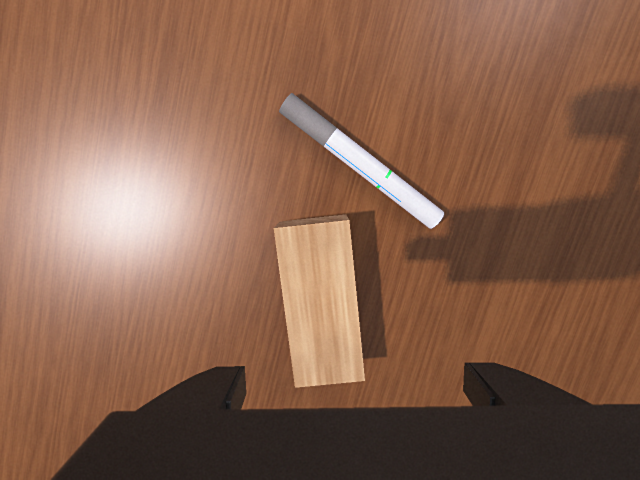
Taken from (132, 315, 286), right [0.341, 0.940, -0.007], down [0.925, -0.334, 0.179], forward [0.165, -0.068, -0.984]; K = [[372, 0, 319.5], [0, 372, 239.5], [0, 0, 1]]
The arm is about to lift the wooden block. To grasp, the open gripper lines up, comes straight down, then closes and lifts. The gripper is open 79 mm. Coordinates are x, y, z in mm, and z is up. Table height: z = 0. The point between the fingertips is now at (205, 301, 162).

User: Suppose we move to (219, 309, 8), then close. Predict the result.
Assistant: A finger hits the wooden block on the way in.

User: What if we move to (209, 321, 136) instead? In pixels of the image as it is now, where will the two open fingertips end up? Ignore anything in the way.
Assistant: (305, 339) and (489, 336)

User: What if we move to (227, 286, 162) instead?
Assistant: (230, 439) and (441, 437)

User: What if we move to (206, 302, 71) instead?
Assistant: (279, 297) and (410, 294)
